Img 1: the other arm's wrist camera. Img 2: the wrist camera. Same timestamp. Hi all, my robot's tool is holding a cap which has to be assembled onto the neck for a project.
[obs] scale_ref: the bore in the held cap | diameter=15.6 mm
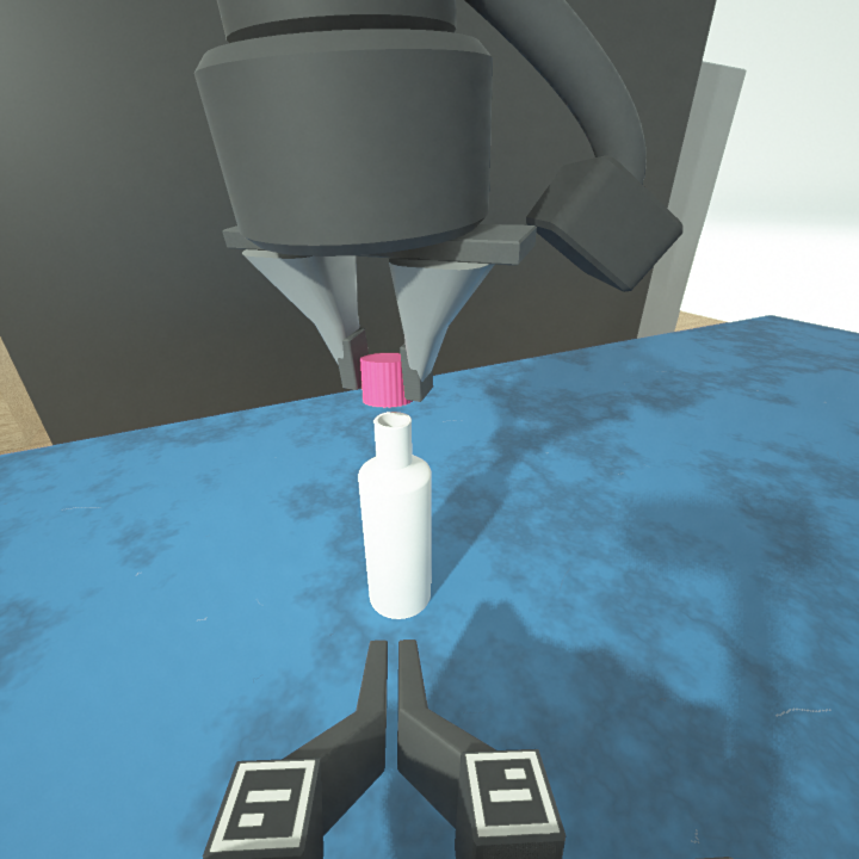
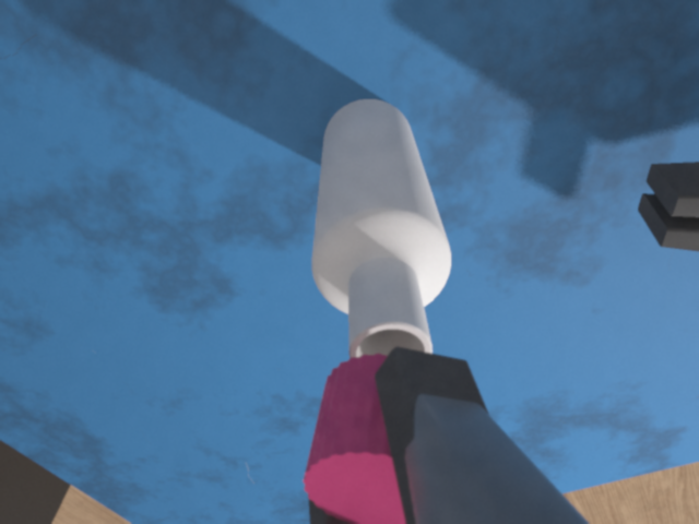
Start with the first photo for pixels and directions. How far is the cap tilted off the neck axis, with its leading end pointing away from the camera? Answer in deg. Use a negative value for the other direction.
-9
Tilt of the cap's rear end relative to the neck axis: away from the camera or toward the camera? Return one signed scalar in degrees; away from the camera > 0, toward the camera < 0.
+9
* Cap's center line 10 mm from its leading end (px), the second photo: (378, 451)
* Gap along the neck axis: 8 mm
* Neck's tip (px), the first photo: (392, 419)
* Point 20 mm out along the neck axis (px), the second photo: (402, 459)
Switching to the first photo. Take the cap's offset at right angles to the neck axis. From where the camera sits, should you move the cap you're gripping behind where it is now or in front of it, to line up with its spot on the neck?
In front
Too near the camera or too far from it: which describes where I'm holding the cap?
Too far from it.
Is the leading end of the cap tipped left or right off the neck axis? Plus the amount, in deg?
0°
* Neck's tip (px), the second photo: (390, 353)
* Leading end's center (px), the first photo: (388, 399)
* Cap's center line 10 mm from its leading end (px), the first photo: (387, 374)
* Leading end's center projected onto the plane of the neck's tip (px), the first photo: (389, 417)
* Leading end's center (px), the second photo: (384, 395)
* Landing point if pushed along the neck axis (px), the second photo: (381, 359)
